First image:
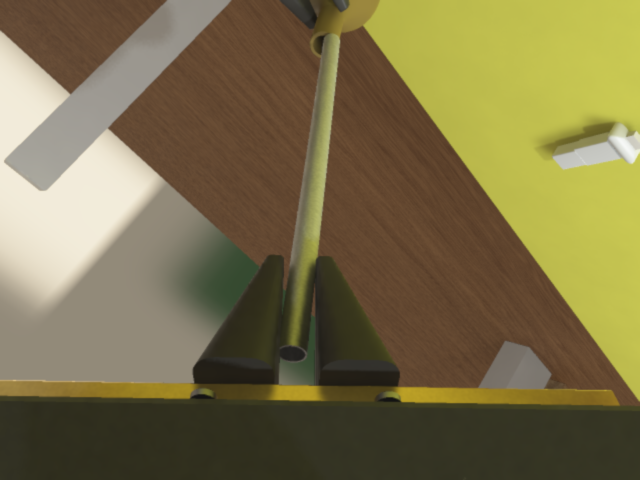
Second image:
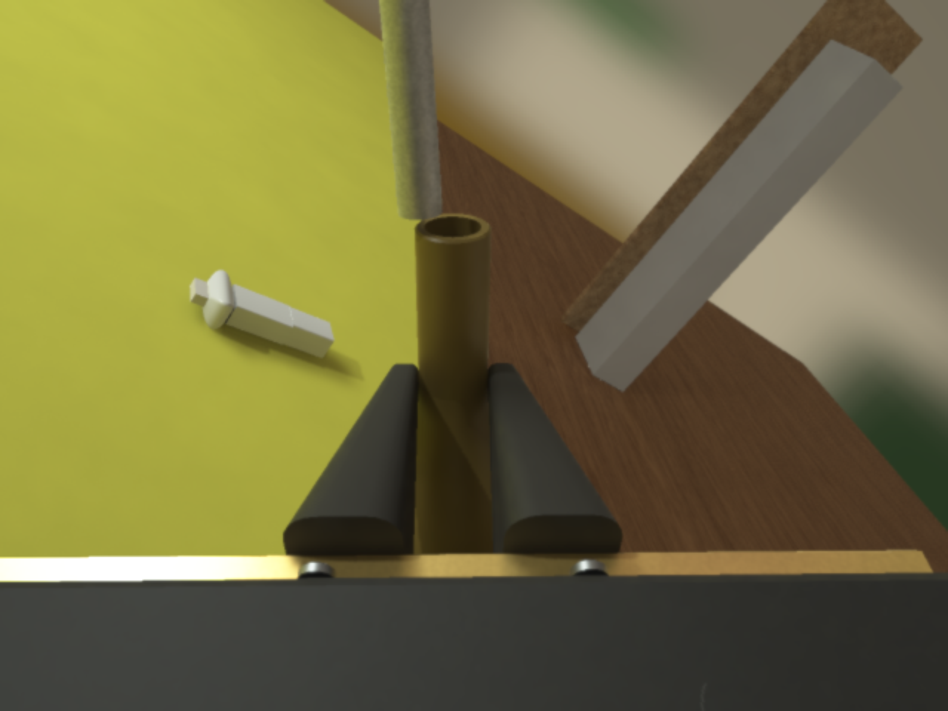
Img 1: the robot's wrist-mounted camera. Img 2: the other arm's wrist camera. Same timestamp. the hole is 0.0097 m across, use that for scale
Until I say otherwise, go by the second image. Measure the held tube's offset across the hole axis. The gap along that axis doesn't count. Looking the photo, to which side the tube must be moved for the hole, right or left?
Right
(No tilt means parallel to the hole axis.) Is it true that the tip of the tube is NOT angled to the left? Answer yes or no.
yes
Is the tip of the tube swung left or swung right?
It's swung right.
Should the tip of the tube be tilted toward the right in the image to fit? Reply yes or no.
no
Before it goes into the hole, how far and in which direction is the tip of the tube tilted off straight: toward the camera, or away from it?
2° toward the camera
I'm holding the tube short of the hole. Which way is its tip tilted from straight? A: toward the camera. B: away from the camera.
A
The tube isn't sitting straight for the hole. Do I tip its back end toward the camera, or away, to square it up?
Toward
